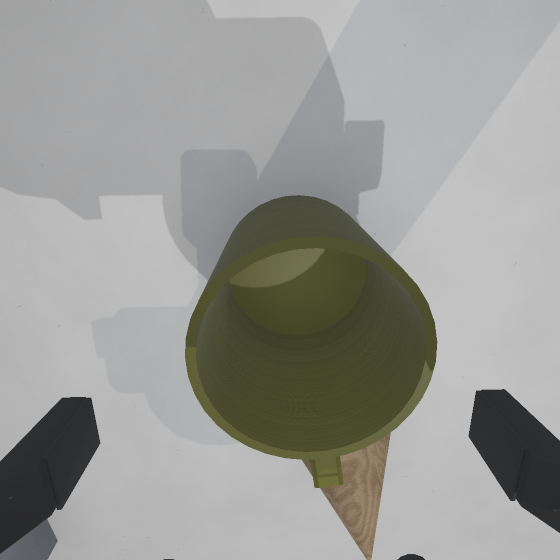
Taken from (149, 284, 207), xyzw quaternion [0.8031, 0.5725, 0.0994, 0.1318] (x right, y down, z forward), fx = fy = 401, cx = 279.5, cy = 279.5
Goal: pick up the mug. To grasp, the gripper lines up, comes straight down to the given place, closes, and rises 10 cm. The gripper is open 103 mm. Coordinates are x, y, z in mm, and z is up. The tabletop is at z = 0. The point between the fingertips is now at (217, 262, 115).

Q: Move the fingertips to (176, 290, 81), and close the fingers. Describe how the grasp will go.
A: A finger catches its edge, and pushes it aside.
